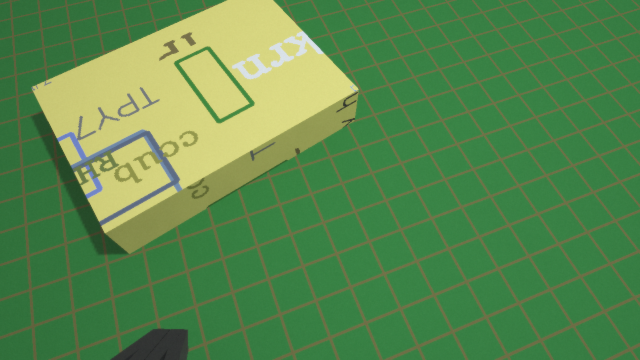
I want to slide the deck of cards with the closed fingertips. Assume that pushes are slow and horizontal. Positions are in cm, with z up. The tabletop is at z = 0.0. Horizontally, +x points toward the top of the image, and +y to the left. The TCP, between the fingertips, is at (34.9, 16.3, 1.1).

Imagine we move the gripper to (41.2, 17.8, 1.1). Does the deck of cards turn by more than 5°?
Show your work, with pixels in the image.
The push goes from (170, 339) to (154, 132).
In the image, it goes mostly up.
The center of mass is at (201, 105). Projected to the push's height, it's at (200, 101).
The push's line passes left of the center of mass.
Pushing up, left of the center of mass, turns it clockwise.
Answer: Yes

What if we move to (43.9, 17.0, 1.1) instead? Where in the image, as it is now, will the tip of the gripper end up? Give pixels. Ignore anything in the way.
(192, 67)

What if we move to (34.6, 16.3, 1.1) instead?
(168, 349)
